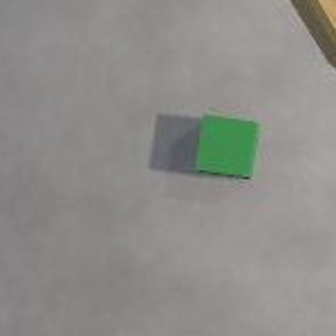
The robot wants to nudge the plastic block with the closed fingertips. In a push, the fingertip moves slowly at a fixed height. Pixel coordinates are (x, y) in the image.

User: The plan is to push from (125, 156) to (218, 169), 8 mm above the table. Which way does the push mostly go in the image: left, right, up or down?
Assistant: right

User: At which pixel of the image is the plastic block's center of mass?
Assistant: (227, 147)

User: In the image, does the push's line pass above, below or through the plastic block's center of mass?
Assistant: Below it

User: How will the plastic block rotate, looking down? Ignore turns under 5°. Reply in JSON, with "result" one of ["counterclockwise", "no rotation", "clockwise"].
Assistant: {"result": "counterclockwise"}
